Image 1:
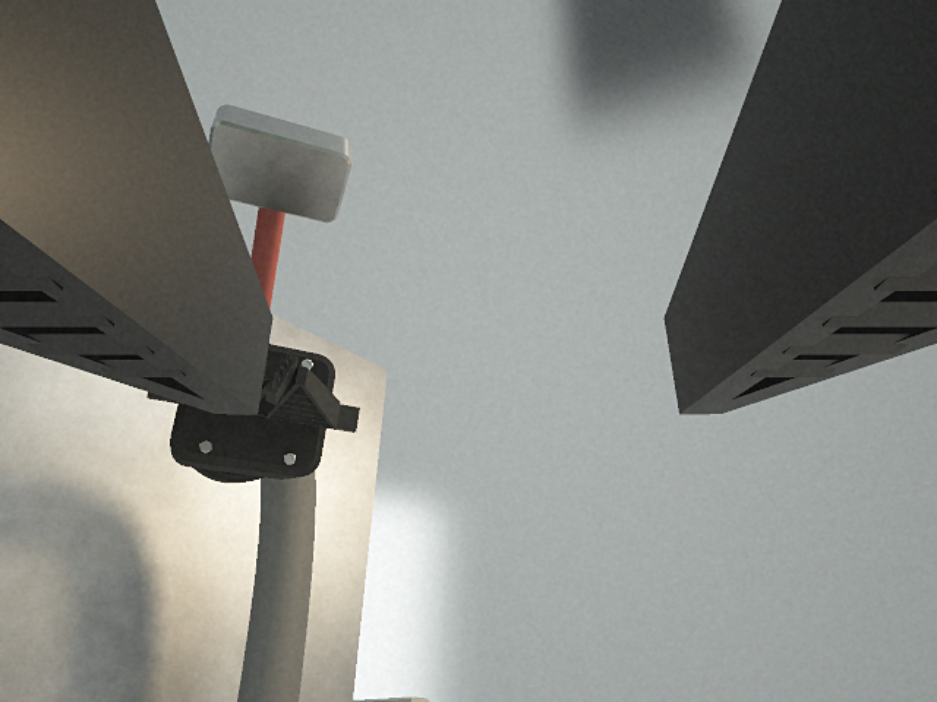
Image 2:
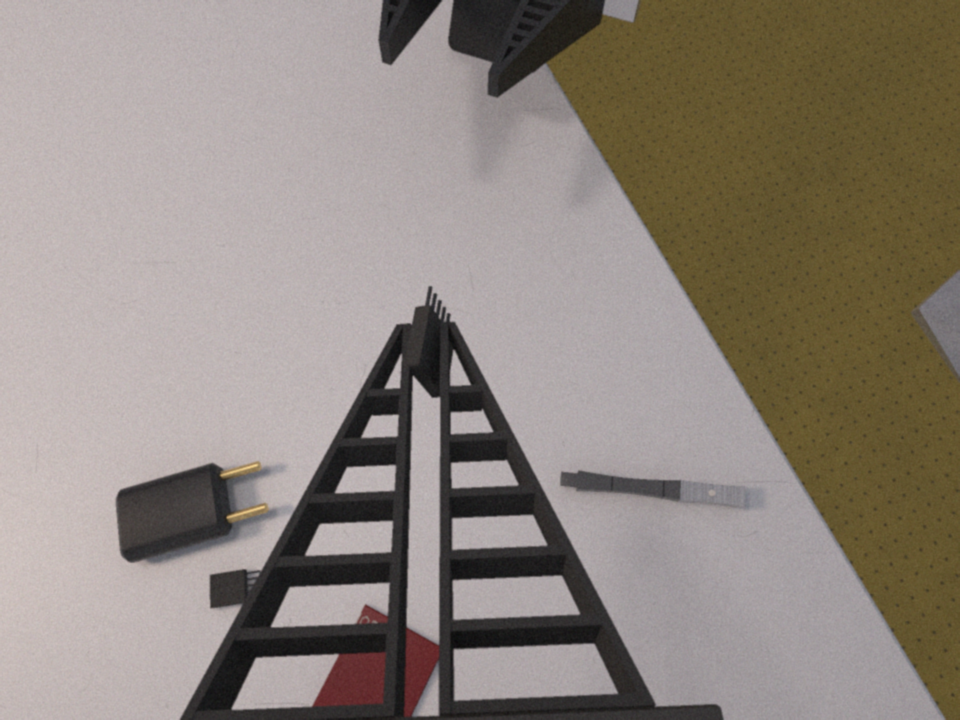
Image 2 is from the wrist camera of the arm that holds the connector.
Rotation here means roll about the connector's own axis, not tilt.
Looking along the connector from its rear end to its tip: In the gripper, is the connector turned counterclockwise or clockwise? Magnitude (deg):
counterclockwise, 20 degrees

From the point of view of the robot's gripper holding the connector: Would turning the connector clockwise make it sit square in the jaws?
yes
